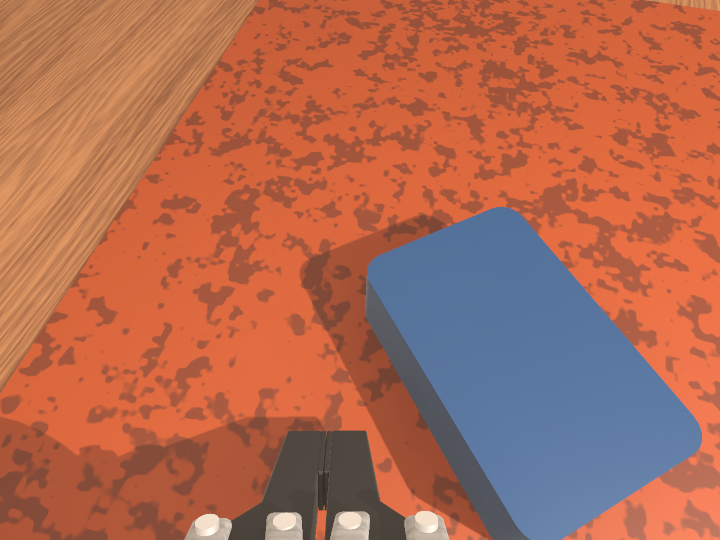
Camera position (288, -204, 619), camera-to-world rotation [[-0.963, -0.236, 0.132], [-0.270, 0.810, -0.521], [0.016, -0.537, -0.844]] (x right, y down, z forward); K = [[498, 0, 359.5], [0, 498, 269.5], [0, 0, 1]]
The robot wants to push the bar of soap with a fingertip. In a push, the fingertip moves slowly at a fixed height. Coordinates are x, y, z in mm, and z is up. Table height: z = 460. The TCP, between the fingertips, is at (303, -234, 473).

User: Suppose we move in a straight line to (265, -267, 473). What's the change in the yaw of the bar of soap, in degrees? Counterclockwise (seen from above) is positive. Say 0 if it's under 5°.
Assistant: 0

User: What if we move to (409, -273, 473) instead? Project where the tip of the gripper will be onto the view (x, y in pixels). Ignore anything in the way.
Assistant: (72, 249)
